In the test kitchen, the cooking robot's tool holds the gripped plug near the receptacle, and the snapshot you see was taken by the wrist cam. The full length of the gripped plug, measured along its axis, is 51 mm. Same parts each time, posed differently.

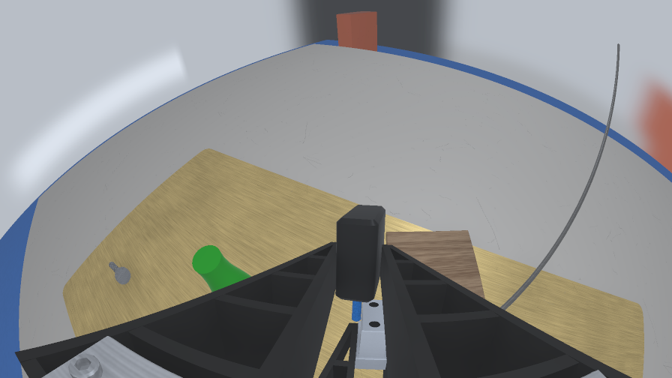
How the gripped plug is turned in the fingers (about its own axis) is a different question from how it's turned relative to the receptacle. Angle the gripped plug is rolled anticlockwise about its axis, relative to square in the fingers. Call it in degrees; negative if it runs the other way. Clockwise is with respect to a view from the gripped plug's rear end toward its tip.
-9
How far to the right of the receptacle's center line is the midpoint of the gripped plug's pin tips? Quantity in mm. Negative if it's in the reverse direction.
-7.3
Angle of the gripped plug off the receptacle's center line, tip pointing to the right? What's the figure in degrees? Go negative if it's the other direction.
1
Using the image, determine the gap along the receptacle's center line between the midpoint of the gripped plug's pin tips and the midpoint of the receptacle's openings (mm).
1.9

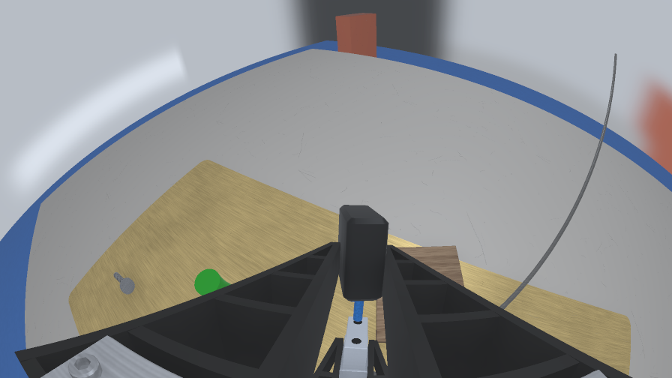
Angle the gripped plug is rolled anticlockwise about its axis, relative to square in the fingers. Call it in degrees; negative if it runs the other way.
10
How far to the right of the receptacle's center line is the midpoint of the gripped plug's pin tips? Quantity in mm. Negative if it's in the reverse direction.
-2.1
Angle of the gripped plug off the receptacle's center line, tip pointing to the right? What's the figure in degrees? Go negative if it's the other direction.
0
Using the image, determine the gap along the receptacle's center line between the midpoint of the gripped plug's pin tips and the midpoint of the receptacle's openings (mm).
19.7

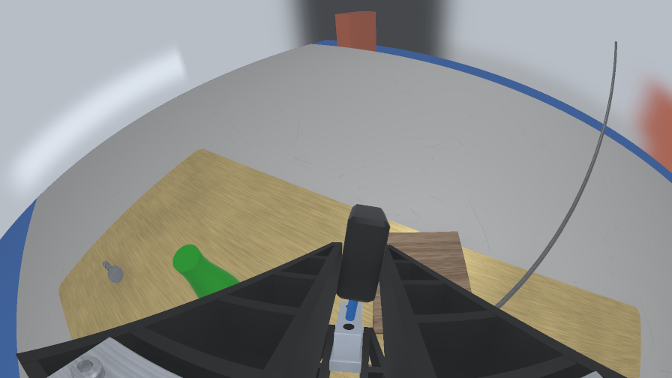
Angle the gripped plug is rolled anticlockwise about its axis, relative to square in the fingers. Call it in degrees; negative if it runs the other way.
0
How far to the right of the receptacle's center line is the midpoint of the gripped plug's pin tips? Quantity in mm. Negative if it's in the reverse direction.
0.2
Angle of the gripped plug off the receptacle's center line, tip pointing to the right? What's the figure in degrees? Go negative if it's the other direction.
-7
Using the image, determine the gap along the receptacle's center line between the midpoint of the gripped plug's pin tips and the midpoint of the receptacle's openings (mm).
2.7

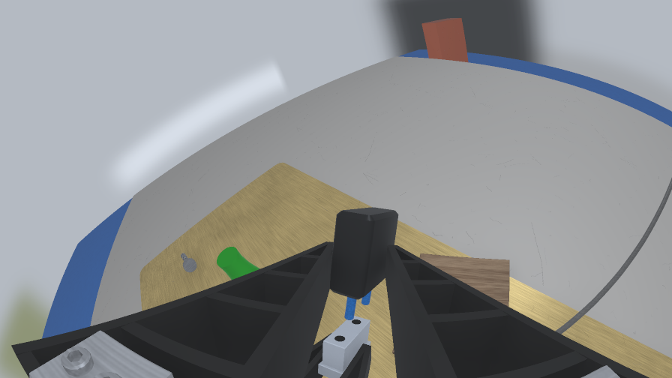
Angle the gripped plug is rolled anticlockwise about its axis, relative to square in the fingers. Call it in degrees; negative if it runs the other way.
-23
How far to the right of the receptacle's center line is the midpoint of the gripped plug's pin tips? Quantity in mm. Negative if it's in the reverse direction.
3.7
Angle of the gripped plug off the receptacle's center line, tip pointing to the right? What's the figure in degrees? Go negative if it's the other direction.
-3
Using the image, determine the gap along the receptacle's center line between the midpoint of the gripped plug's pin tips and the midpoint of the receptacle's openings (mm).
14.5

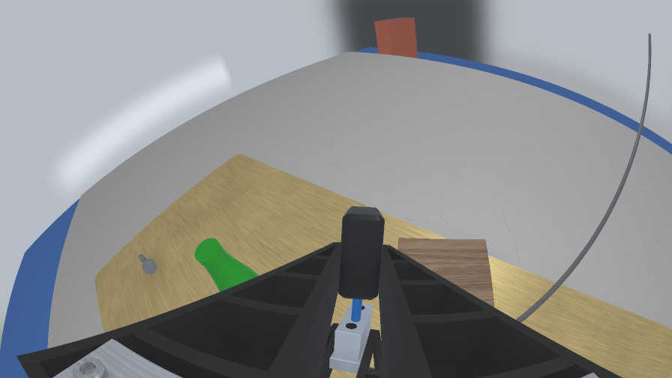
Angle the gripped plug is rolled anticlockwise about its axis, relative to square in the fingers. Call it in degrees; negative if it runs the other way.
0
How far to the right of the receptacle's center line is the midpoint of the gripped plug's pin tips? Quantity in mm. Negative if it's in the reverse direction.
0.0
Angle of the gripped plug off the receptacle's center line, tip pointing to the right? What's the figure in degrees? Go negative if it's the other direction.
0
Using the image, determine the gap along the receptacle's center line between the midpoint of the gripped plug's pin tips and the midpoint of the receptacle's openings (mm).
3.1

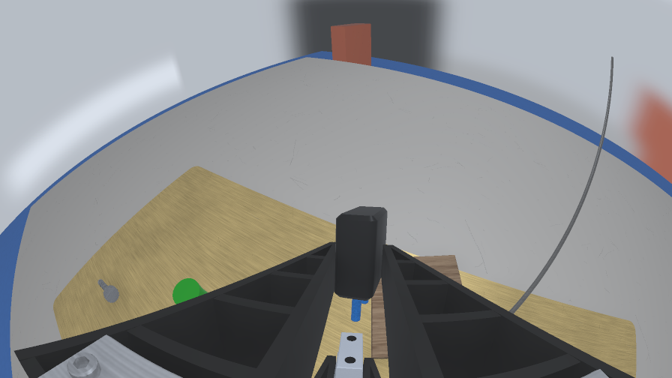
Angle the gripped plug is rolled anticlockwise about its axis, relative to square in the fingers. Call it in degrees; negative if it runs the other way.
-11
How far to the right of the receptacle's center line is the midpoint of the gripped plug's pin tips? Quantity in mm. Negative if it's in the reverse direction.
3.0
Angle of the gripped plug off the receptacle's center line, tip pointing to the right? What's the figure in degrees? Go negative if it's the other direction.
1
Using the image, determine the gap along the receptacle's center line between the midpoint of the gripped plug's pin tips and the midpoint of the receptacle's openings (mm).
20.1

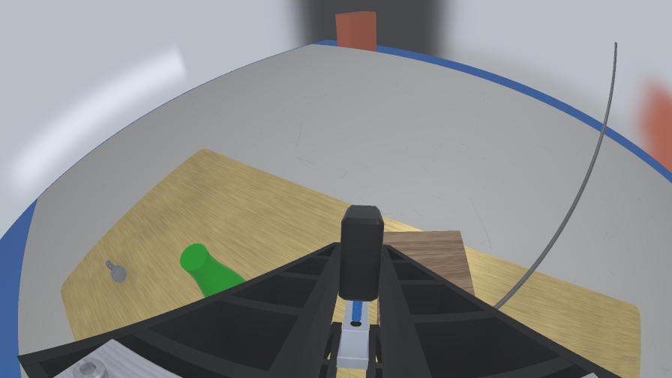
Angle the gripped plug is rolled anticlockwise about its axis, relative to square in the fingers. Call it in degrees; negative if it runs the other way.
0
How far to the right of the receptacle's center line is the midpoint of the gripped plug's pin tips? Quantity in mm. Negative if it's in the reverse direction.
0.0
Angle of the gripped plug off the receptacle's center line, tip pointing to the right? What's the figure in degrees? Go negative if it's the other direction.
0
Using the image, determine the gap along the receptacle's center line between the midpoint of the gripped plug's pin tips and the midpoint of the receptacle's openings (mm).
2.2

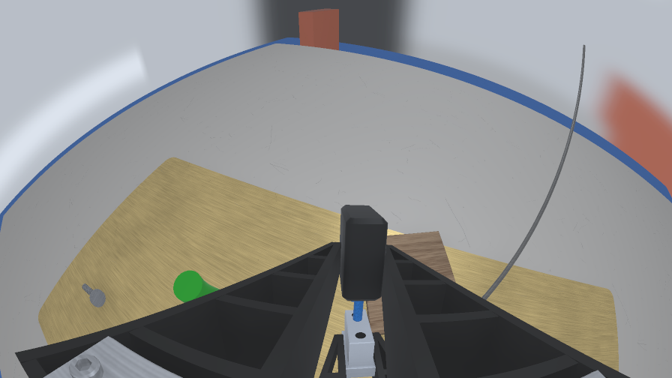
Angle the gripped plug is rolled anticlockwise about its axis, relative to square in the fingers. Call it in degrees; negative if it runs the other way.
8
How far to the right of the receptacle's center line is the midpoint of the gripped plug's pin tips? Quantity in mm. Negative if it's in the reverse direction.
-1.9
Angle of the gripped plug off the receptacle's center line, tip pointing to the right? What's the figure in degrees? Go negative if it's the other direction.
-2
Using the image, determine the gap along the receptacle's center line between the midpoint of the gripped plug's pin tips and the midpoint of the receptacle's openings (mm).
10.3
